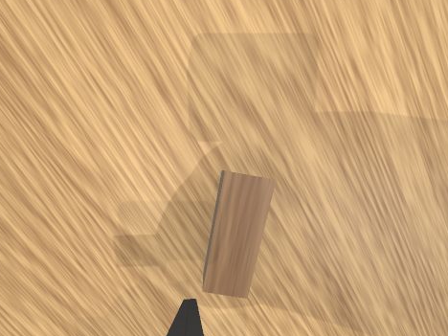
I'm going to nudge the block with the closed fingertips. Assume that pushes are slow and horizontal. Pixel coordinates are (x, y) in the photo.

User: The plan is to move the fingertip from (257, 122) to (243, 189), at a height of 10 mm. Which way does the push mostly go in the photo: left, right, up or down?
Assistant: down

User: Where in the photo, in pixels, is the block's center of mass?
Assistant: (234, 232)

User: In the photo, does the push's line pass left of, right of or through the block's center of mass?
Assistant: Through it

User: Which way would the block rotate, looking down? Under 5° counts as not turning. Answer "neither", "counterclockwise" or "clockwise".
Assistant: neither
